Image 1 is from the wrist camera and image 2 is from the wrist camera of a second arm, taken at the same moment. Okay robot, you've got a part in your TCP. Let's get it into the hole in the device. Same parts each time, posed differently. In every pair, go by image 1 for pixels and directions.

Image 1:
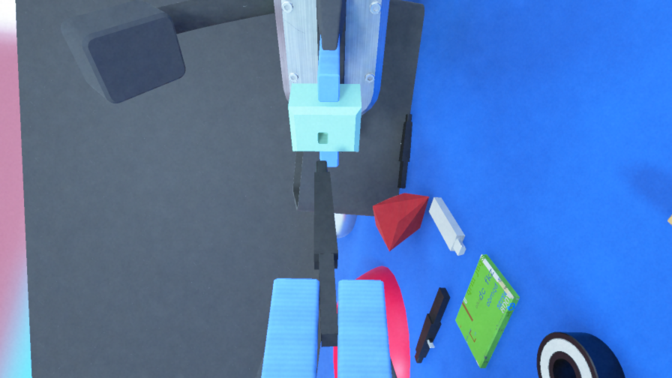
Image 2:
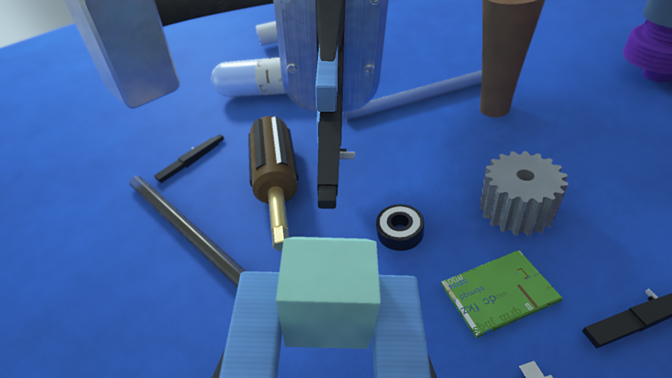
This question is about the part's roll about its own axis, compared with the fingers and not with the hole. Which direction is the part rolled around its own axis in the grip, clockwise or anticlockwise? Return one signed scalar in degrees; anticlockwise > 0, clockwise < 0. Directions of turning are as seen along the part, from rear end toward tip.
0

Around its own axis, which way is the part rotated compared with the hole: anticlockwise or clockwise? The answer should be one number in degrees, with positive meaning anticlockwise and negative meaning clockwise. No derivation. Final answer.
-1
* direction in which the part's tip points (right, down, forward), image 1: [-0.06, -0.73, 0.68]

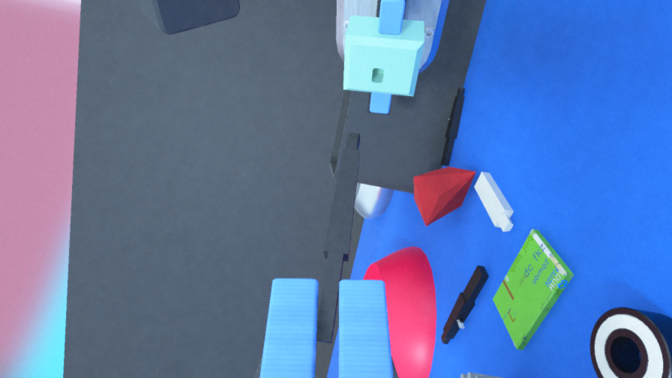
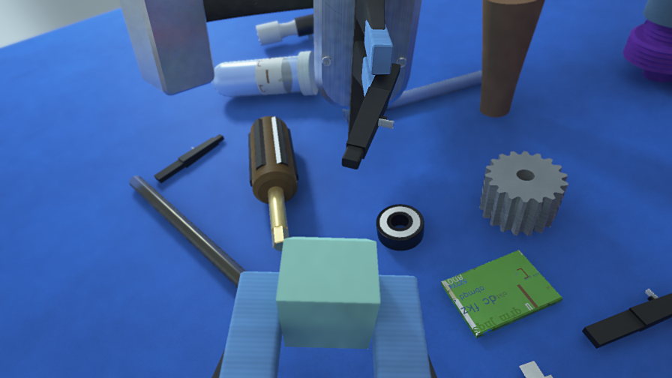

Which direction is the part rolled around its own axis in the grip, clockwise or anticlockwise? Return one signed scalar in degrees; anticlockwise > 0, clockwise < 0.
3

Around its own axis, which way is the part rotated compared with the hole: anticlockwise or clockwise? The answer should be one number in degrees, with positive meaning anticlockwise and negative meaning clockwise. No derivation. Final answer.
0
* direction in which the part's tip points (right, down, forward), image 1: [0.15, -0.90, 0.41]

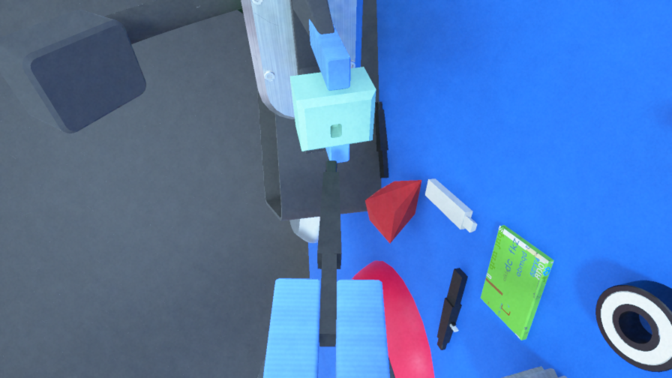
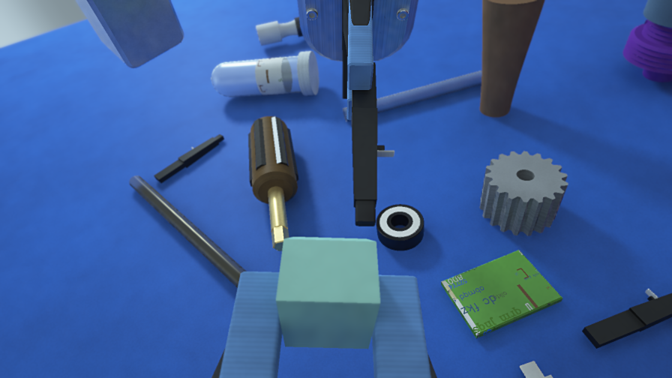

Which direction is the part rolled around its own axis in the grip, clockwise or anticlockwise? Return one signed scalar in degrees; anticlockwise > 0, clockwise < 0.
0

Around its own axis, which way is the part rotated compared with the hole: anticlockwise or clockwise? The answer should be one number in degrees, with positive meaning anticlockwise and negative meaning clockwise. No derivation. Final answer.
-2
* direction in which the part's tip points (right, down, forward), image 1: [0.01, -0.73, 0.68]
